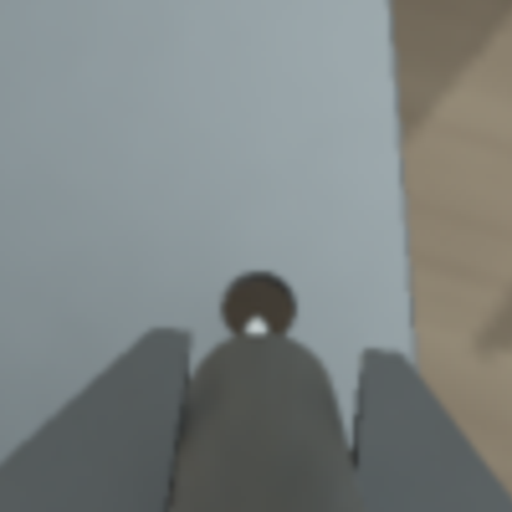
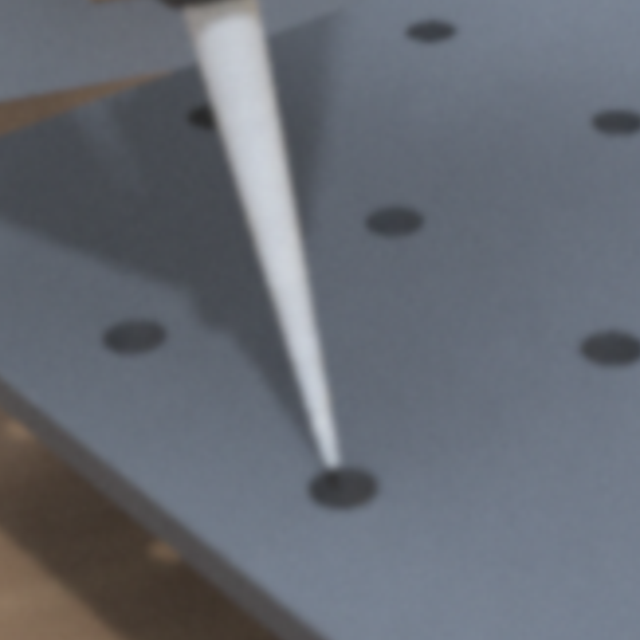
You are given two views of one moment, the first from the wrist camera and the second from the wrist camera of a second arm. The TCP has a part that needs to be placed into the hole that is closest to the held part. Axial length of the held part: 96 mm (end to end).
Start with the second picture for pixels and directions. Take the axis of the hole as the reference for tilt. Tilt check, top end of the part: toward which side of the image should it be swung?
Right
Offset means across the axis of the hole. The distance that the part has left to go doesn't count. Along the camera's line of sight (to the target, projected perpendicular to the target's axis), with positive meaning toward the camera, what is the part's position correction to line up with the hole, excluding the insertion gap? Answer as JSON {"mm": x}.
{"mm": 2}
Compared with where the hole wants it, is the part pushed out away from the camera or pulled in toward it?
Pushed out
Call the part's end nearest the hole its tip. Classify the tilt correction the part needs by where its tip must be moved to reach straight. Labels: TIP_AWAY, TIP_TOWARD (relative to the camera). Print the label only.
TIP_AWAY
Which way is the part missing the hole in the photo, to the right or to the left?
It's missing it to the left.
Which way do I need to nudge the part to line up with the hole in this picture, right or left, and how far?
Right, 1 mm
